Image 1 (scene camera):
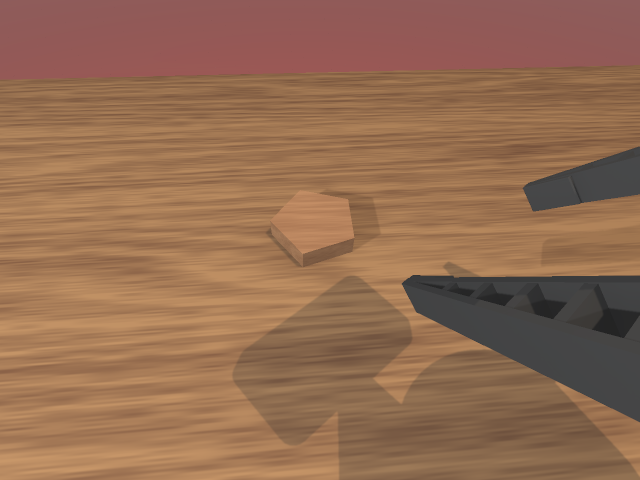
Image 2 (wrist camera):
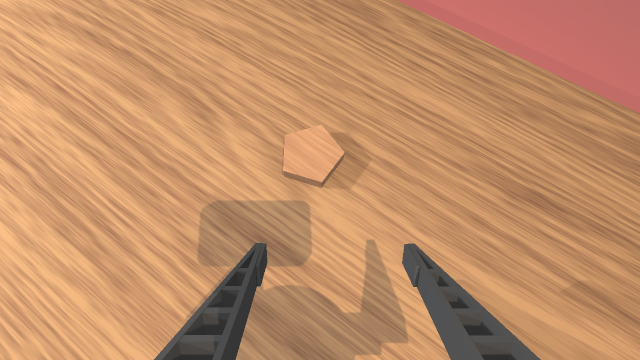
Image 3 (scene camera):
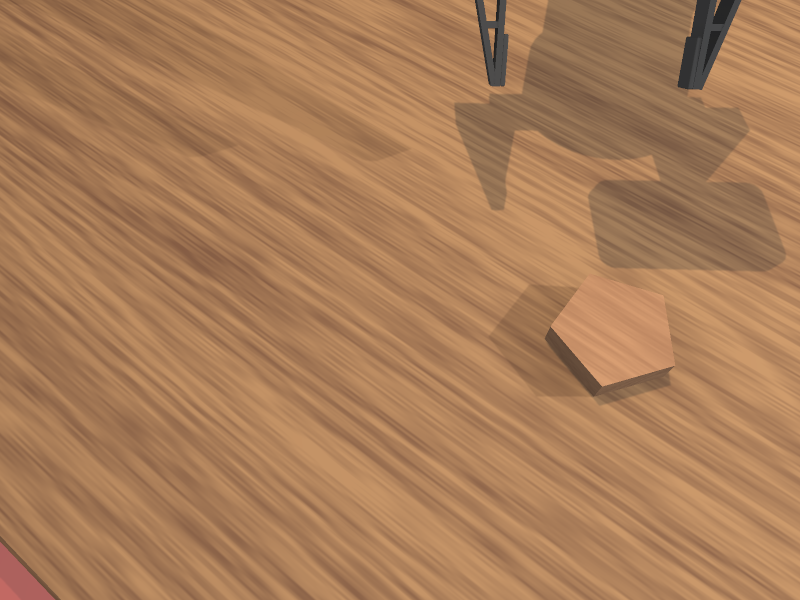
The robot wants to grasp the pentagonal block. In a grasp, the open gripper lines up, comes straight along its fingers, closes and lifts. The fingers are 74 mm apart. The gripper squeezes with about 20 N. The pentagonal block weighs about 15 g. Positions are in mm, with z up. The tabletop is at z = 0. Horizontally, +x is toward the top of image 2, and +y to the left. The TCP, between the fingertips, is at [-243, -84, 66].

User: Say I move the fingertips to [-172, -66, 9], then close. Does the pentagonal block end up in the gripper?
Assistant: Yes.

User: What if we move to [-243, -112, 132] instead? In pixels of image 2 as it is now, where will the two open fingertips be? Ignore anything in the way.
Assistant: [319, 229] and [548, 230]

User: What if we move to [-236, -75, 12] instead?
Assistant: [267, 250] and [367, 251]

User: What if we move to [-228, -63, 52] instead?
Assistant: [237, 229] and [358, 230]

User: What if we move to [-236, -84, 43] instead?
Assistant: [273, 244] and [391, 245]

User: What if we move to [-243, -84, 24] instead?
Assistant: [277, 259] and [385, 260]

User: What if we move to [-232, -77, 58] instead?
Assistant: [258, 235] and [385, 235]

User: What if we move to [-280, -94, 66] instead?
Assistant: [282, 330] and [431, 330]

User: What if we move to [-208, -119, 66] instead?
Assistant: [329, 191] and [454, 192]
